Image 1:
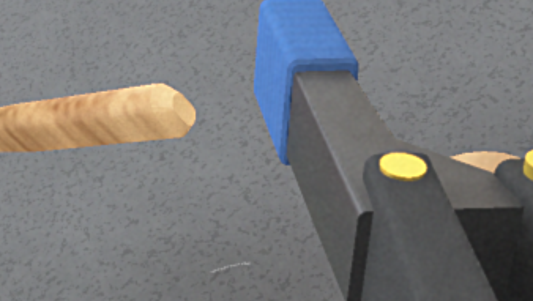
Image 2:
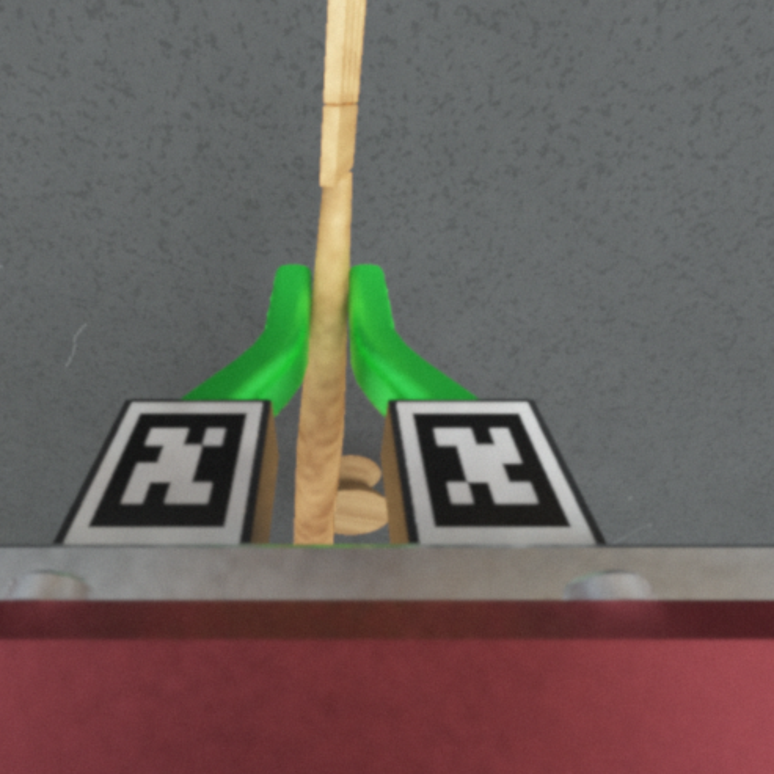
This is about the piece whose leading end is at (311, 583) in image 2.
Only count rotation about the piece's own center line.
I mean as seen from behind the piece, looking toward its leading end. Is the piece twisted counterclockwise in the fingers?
No

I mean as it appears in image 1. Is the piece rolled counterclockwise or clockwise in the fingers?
Counterclockwise

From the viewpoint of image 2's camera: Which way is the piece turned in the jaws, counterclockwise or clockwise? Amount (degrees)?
Clockwise, 11°
